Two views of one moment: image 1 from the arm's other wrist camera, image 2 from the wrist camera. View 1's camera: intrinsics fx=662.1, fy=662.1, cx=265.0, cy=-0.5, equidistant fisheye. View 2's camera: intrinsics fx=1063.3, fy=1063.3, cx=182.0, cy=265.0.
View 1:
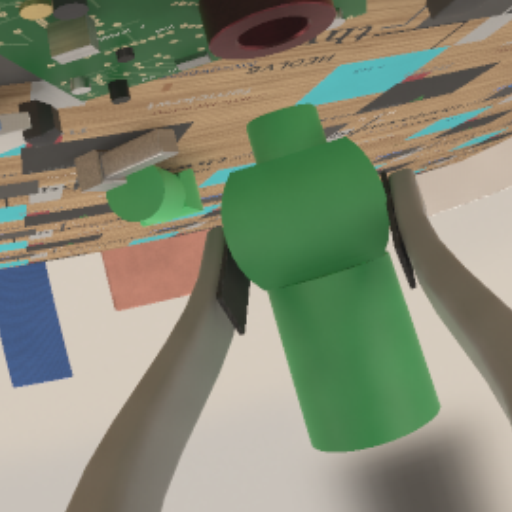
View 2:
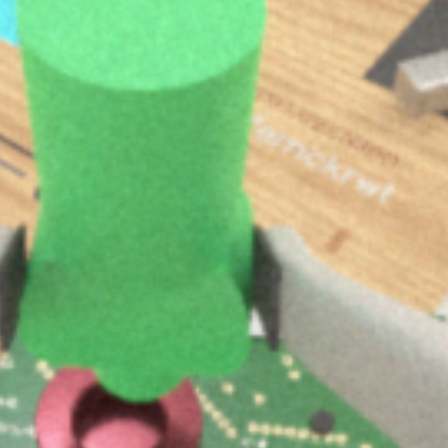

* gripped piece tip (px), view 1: (280, 115)
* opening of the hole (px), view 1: (273, 33)
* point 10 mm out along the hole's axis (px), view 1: (285, 72)
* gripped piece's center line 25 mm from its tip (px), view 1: (311, 218)
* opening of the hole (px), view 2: (119, 416)
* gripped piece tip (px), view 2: (141, 360)
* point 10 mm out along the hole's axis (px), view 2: (118, 390)
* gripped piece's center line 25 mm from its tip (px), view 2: (141, 272)
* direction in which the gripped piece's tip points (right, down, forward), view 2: [-0.03, 0.63, 0.78]
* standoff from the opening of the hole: 19.5 mm
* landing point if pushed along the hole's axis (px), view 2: (141, 414)
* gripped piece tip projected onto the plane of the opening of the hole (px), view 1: (258, 40)

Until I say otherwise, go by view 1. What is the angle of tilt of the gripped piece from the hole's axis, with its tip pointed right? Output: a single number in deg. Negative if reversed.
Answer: 0

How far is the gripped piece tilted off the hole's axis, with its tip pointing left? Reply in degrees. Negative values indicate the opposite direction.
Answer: 0

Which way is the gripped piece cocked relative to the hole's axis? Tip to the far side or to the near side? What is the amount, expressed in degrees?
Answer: 2 degrees to the near side

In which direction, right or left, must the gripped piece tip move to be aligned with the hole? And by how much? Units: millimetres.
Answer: 4.1 mm right

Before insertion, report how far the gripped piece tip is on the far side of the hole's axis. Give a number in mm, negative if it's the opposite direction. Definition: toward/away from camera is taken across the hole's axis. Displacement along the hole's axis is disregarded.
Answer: 1.2

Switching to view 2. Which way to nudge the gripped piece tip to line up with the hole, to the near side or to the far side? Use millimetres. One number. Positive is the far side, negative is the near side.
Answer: -0.3
